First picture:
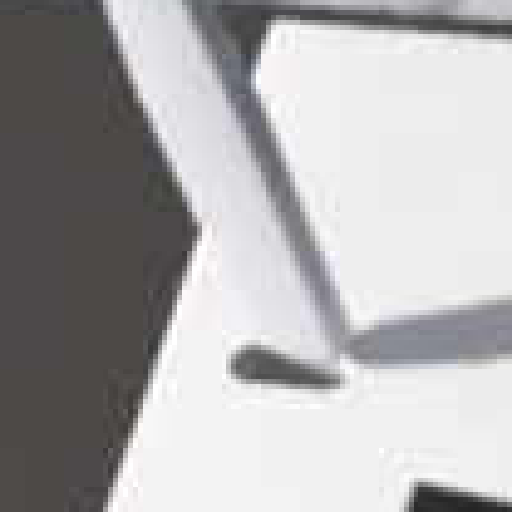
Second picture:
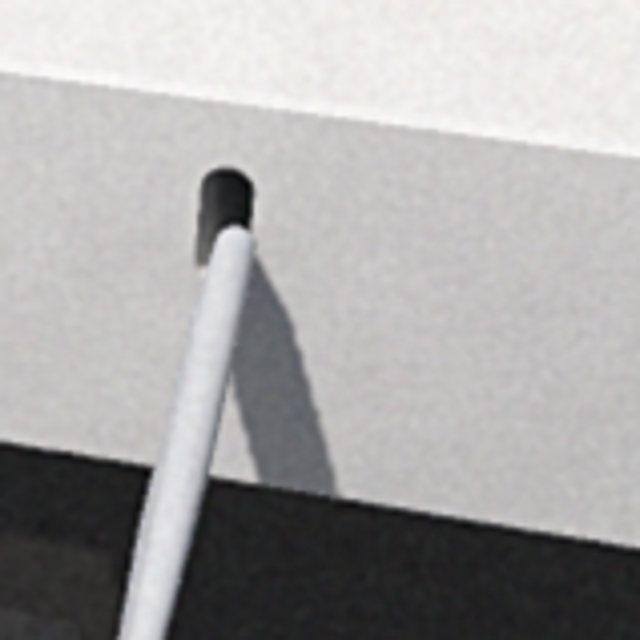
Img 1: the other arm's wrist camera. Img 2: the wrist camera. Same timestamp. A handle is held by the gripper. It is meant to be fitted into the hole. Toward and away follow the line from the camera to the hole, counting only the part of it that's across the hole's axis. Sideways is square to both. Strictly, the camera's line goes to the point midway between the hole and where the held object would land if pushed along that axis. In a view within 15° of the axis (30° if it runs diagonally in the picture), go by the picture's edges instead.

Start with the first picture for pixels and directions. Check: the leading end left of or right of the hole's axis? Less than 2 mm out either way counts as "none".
right
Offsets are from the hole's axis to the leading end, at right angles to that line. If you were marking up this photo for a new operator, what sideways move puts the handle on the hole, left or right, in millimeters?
Left, 3 mm
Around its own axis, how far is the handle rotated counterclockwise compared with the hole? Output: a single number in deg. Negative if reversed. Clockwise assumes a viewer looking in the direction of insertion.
-11.1
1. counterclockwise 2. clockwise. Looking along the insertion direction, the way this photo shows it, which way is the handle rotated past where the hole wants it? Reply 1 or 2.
2
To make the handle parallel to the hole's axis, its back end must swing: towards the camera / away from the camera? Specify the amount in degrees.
towards, 3.9°
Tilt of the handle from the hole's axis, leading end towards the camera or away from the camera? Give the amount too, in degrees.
towards, 3.9°
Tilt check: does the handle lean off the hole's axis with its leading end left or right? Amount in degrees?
right, 1.8°
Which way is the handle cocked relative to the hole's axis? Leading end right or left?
right
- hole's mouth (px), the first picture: (289, 366)
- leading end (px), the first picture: (310, 351)
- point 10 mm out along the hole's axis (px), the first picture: (268, 313)
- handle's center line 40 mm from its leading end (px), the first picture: (195, 84)
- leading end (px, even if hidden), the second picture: (229, 259)
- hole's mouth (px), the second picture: (224, 226)
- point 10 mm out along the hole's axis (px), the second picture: (206, 284)
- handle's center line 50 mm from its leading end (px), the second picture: (155, 583)
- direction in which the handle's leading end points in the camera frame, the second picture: [0.21, -0.57, 0.80]
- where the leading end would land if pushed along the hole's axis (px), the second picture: (232, 249)
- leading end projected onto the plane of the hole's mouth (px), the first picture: (313, 361)
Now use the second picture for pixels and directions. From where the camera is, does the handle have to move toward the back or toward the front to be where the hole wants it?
front
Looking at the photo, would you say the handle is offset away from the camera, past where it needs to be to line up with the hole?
Yes
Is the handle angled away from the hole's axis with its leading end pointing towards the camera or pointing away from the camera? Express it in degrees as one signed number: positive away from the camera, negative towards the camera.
3.9
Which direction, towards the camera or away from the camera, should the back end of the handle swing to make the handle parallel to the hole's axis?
away
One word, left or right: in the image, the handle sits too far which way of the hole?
right
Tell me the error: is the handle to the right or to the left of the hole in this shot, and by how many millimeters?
To the right, 1 millimeter
